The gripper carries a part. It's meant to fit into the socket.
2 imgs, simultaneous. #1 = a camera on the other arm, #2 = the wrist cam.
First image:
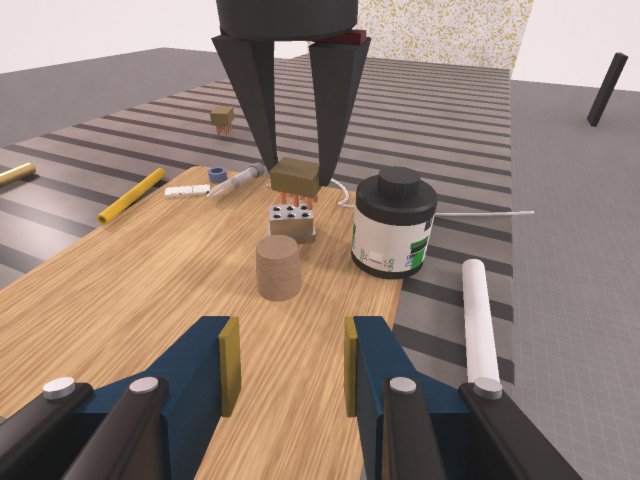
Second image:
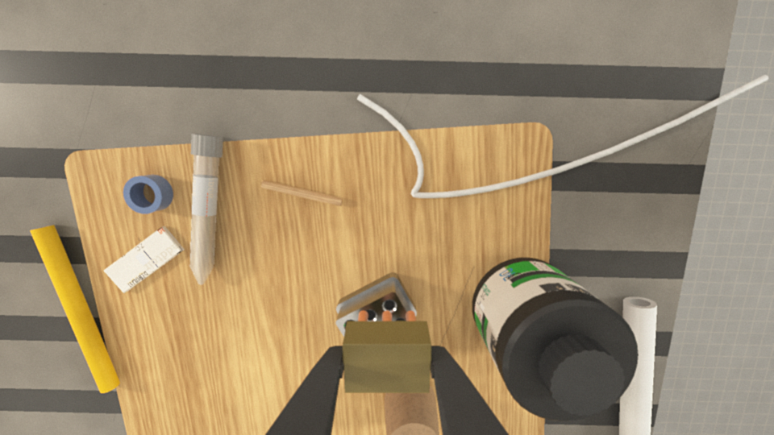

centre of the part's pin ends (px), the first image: (299, 201)
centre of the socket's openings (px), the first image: (290, 211)
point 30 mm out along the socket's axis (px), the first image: (289, 179)
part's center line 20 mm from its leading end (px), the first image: (298, 181)
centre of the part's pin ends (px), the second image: (386, 324)
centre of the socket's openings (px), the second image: (375, 325)
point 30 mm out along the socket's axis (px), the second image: (373, 357)
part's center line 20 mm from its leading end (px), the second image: (386, 350)
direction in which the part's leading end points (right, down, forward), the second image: [0.00, -0.29, 0.96]
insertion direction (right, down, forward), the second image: [0.00, -0.20, 0.98]
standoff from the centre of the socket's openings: 8.6 mm
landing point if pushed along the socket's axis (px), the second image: (387, 317)
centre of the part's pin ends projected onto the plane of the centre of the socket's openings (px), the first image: (299, 210)

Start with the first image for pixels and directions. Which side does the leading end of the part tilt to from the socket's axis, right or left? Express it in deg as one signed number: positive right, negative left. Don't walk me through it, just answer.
2

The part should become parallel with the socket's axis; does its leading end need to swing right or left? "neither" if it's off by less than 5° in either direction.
neither

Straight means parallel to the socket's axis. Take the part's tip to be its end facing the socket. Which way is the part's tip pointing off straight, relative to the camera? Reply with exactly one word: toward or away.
away

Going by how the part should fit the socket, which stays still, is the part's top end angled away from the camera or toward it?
The top end is angled 5 degrees toward the camera.

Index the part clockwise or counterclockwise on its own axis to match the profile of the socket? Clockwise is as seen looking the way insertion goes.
counterclockwise

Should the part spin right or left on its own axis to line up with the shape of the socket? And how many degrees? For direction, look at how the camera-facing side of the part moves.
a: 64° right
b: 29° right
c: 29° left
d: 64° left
b

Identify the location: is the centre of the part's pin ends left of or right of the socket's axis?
right

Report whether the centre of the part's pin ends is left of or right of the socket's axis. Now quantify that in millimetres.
7.7 mm right

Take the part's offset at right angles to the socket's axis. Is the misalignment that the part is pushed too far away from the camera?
Yes

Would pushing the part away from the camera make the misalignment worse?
Yes
